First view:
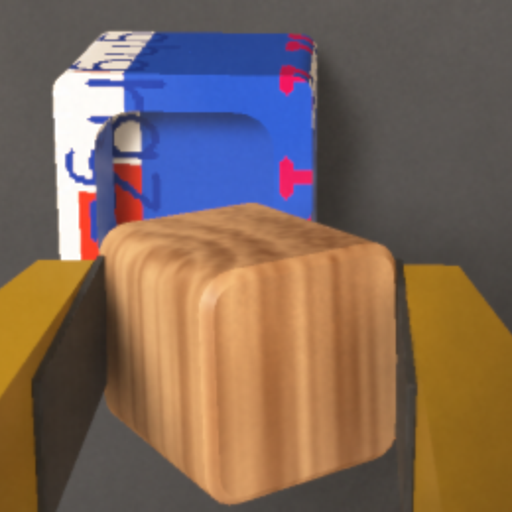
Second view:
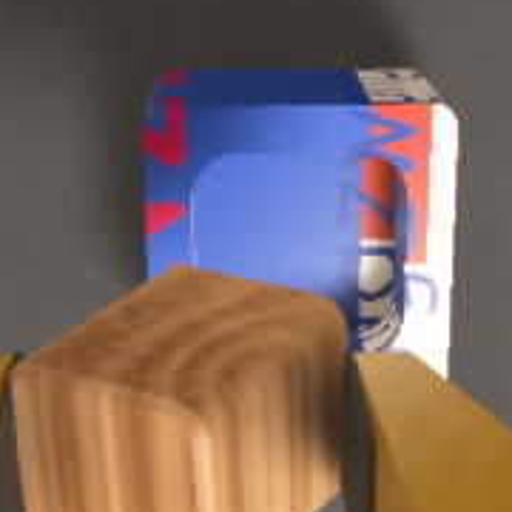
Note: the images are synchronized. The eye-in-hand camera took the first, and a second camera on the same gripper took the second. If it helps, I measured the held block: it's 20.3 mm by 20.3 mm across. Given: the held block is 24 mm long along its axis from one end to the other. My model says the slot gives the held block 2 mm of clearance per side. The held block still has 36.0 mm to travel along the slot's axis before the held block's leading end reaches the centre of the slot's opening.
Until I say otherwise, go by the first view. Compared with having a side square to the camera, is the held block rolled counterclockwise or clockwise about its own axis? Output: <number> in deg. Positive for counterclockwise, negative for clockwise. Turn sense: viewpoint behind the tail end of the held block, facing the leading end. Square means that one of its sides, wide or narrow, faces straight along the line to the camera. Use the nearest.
35.8
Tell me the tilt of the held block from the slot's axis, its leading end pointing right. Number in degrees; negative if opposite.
-28.3
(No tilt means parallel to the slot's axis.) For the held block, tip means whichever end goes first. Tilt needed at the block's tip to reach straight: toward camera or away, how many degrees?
Toward, 21.1°
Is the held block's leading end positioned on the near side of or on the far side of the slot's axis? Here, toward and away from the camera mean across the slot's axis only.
near side
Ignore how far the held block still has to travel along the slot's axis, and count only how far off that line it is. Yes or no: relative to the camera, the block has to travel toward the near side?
No
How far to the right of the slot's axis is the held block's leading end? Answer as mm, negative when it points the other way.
5
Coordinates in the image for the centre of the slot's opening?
[184, 197]
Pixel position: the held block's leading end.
[189, 305]
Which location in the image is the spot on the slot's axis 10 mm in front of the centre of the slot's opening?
[173, 225]
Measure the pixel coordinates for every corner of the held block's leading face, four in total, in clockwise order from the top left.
[102, 233], [263, 206], [269, 371], [111, 412]
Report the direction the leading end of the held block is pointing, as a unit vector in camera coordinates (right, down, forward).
[-0.55, -0.04, 0.83]
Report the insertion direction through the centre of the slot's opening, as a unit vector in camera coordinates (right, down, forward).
[0.00, -0.22, 0.98]
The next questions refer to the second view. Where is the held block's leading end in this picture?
[259, 374]
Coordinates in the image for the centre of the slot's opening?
[299, 259]
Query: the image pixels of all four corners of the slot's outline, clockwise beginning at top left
[191, 153], [409, 152], [402, 360], [194, 362]
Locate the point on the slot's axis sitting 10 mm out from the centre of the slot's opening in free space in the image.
[304, 283]
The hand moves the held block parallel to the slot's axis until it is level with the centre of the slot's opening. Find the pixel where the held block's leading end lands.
[250, 273]
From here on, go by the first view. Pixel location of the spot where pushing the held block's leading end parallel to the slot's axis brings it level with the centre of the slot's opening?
[225, 187]
